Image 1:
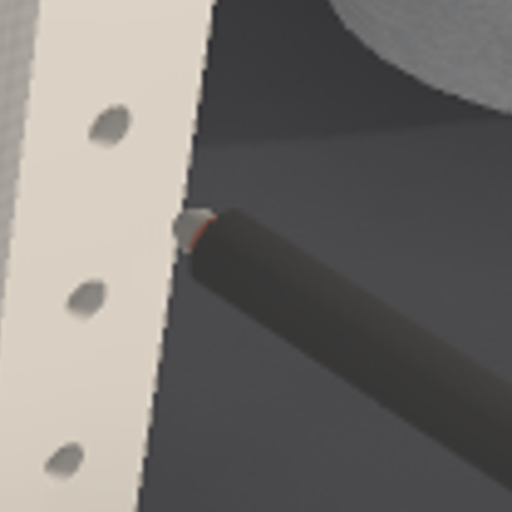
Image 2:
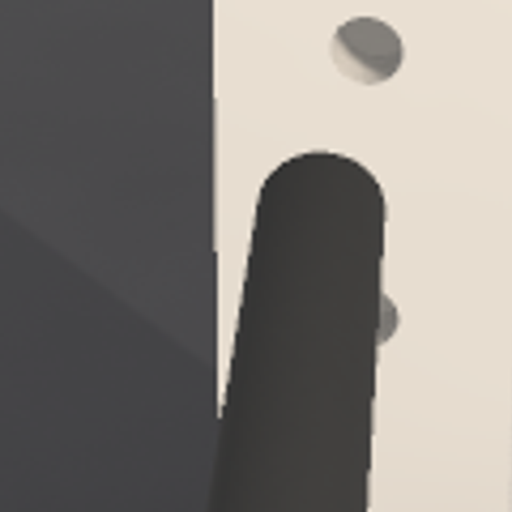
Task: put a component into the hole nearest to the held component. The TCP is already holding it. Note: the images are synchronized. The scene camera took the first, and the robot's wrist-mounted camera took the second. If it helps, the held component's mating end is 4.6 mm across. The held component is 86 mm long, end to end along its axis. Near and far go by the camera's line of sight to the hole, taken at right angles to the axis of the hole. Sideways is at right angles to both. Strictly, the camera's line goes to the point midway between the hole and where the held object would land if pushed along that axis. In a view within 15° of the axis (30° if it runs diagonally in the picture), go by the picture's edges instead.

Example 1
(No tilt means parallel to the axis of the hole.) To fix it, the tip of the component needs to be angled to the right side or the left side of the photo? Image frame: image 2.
It needs to be angled to the right side.
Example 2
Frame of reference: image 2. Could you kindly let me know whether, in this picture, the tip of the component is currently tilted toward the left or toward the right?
The tip is tilted toward the left.
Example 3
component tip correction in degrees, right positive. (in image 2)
6
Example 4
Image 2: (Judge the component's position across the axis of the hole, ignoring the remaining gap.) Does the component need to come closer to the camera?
Yes.
